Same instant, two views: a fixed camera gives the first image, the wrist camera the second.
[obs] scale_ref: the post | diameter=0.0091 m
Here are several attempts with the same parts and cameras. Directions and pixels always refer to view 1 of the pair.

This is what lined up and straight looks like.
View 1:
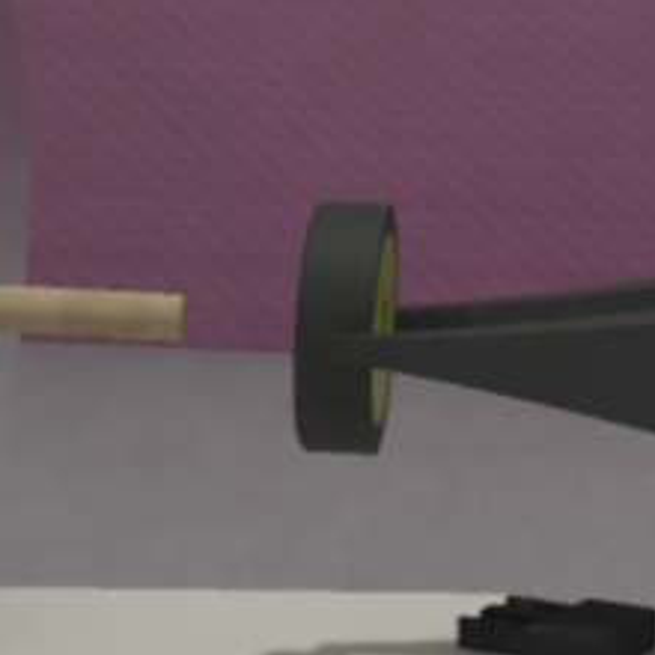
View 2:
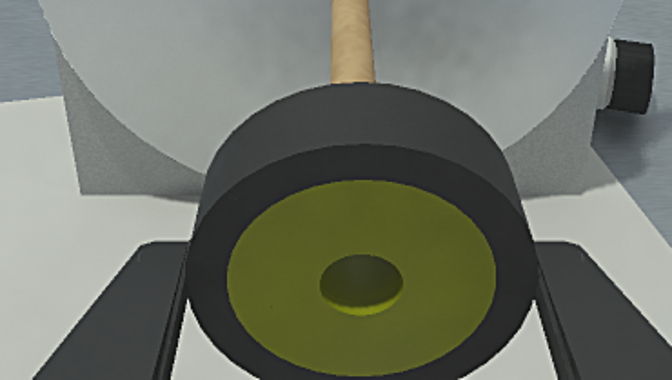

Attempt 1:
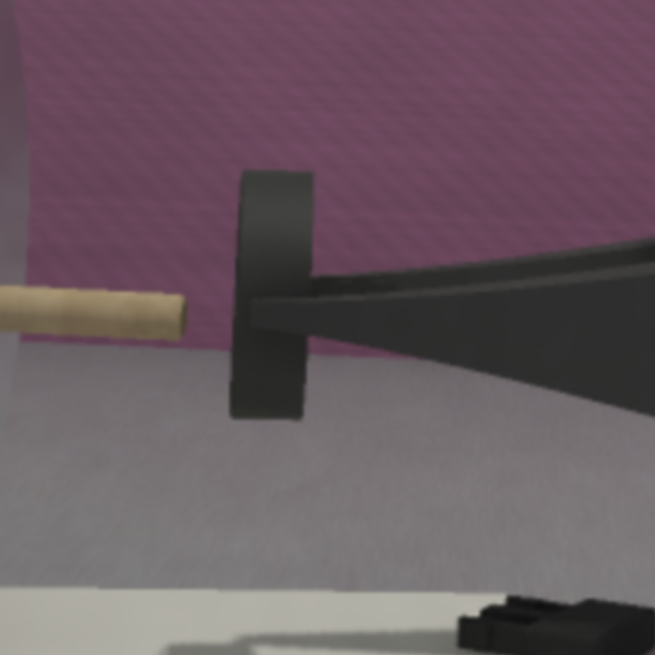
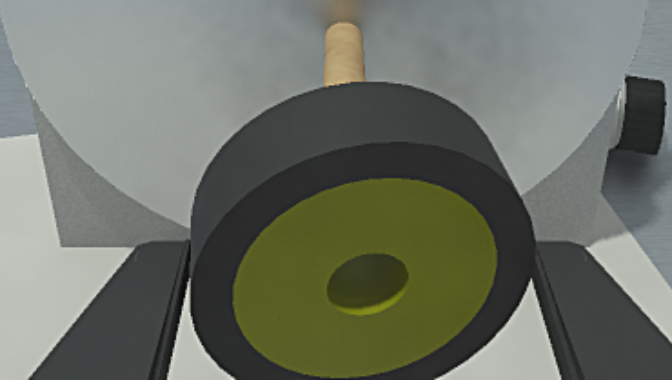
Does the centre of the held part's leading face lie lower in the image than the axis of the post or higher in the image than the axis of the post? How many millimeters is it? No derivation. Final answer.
5 mm higher
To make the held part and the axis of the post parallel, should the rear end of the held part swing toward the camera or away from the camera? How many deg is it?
9° toward
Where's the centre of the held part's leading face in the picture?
(234,292)
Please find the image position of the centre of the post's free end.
(183,318)
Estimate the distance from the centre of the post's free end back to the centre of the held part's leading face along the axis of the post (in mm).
10

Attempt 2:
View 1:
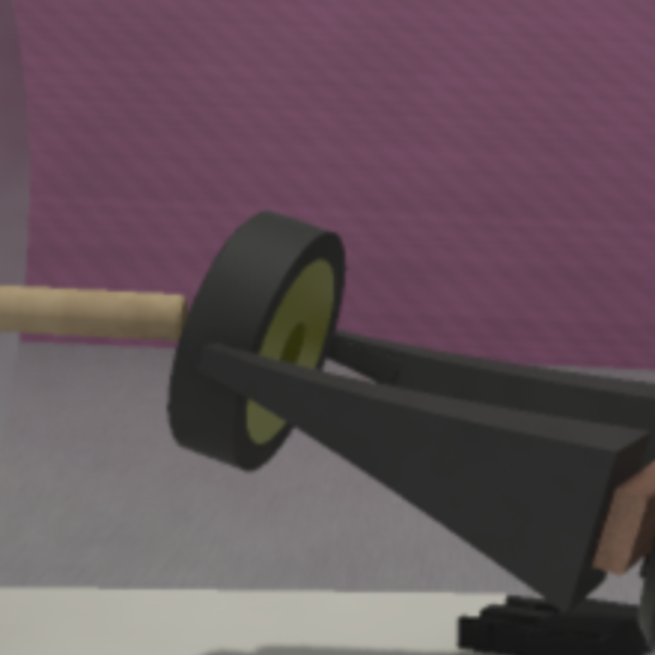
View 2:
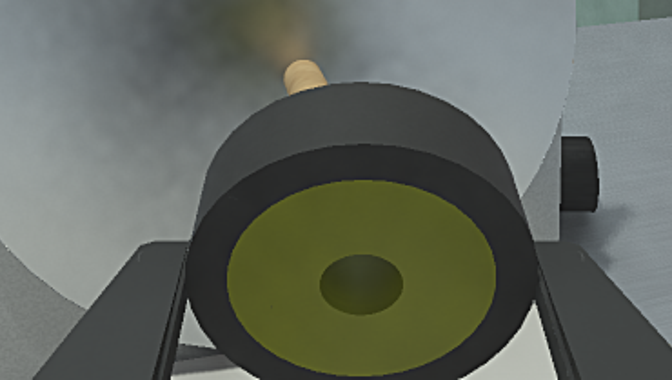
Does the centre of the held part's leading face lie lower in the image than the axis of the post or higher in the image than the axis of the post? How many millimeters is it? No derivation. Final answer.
1 mm lower
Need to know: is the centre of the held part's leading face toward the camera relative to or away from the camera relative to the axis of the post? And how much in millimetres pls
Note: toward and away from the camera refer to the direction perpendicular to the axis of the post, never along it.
0 mm
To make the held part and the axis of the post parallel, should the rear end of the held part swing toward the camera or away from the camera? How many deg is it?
10° away
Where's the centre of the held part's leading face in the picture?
(226,327)
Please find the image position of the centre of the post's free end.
(183,318)
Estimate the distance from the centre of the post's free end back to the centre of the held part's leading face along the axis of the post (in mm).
9

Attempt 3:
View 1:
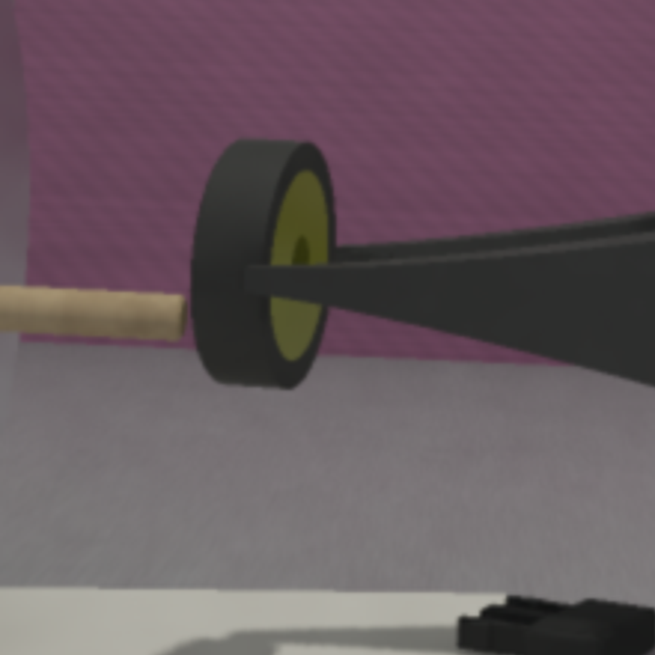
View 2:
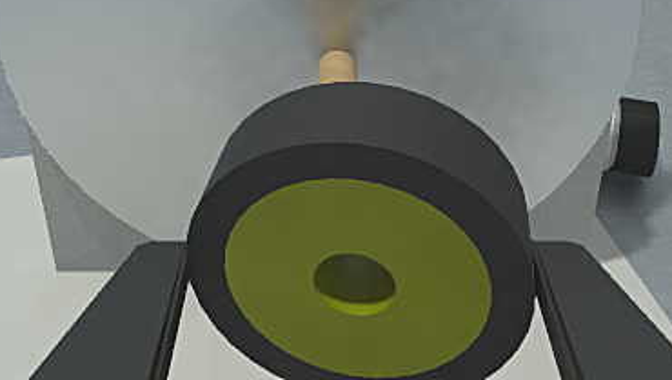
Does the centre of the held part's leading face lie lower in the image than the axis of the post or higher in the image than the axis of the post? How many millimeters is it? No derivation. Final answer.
12 mm higher
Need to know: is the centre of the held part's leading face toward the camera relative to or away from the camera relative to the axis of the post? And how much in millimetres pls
3 mm away
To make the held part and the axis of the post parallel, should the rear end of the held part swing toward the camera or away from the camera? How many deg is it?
9° away
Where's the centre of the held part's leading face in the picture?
(232,260)
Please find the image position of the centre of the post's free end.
(183,318)
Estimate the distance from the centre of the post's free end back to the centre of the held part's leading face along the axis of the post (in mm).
8

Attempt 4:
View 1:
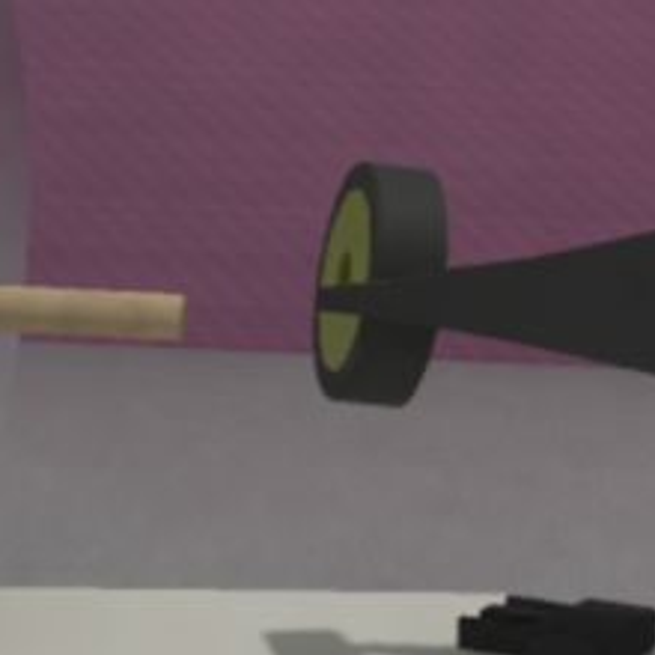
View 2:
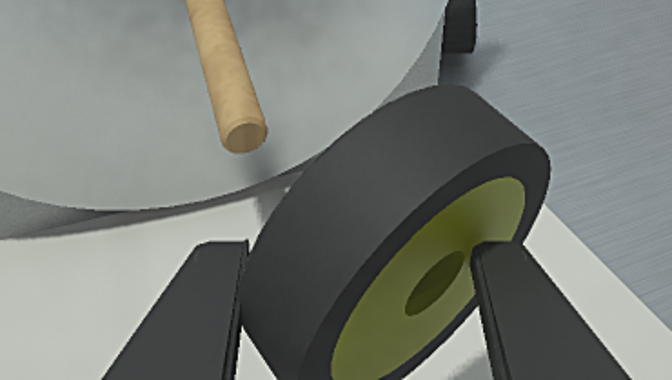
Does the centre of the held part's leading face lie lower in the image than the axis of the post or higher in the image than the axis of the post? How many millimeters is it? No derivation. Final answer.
9 mm higher
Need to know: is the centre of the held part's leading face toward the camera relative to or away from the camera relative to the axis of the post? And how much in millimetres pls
13 mm away
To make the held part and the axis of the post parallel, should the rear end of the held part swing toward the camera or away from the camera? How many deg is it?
21° toward
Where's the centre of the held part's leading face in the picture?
(343,279)
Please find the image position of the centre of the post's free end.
(183,318)
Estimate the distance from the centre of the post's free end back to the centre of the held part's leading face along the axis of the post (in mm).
30
